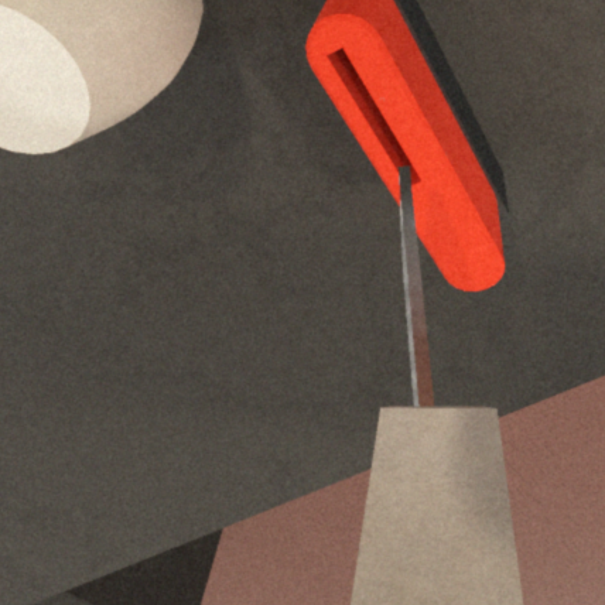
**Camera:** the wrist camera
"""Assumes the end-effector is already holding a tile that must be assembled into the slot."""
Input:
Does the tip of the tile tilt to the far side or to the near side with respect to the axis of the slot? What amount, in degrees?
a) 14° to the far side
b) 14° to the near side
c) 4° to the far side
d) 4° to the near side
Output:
b

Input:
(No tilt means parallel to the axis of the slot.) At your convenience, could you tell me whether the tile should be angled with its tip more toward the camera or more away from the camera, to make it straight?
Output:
Away

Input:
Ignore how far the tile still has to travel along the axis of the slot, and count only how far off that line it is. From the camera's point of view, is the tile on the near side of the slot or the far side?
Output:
The far side.

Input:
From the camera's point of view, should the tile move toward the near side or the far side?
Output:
Toward the near side.

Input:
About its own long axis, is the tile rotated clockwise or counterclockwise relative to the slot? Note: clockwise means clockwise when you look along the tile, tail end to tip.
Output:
Clockwise

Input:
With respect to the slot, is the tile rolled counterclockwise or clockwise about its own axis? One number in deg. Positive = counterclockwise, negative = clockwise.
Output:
-27

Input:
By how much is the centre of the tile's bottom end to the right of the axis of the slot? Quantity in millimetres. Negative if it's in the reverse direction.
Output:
+10

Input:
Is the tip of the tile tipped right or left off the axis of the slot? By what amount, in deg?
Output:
9° left
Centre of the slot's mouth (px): [377, 122]
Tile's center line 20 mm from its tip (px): [412, 294]
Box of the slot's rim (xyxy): [326, 47, 422, 187]
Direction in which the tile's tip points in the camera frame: [-0.11, -0.78, 0.62]
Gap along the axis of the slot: 19 mm
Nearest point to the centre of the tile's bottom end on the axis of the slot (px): [369, 161]
